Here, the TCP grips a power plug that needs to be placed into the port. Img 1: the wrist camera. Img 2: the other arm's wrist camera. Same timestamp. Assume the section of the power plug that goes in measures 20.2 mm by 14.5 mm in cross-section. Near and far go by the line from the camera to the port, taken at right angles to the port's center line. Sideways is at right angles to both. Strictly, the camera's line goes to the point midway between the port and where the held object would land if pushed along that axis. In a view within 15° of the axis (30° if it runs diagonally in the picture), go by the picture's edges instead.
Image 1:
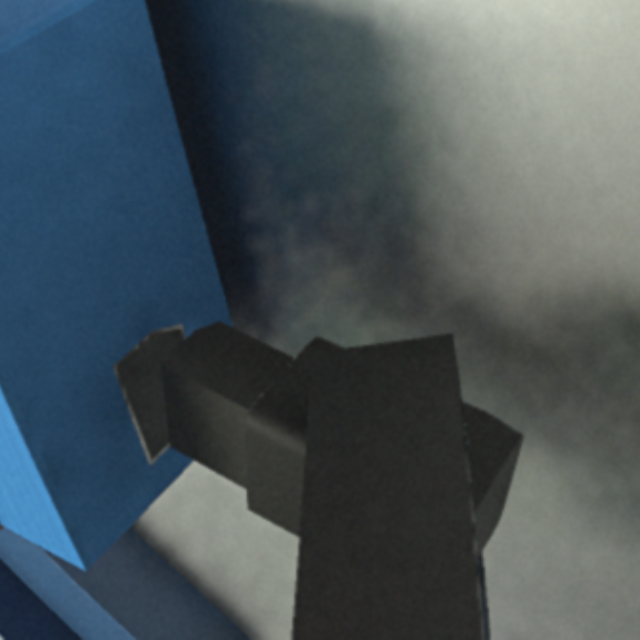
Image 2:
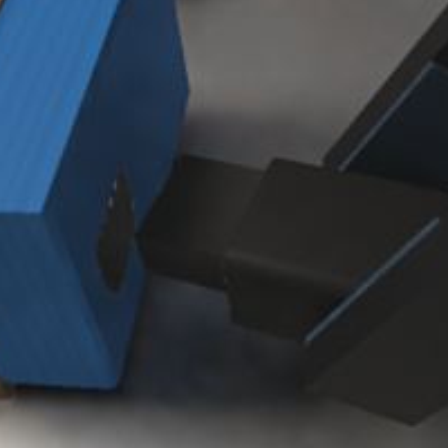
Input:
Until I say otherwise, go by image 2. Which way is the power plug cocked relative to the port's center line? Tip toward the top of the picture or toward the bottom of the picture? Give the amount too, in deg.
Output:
Up, 11°
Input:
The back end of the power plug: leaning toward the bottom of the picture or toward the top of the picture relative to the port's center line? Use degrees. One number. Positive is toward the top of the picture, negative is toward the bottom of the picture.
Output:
-11
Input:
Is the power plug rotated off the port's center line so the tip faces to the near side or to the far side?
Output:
Far side
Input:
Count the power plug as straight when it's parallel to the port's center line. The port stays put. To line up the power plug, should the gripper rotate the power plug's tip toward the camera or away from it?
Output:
Rotate the tip 9° toward the camera.
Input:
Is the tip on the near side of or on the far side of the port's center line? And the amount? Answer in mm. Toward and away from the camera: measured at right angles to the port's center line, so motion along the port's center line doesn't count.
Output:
Far side, 3.2 mm
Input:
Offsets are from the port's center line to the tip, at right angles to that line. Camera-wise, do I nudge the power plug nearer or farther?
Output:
nearer
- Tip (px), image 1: [192, 378]
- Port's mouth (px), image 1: [163, 388]
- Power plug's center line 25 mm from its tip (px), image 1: [327, 447]
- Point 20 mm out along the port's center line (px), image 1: [259, 420]
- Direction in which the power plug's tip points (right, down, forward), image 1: [-0.83, -0.30, 0.48]
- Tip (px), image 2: [165, 220]
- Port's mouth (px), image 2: [118, 237]
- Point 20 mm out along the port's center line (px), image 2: [229, 241]
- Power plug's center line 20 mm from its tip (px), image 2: [269, 245]
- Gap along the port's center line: 7.7 mm
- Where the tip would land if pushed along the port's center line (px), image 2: [124, 219]
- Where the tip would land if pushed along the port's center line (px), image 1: [156, 366]
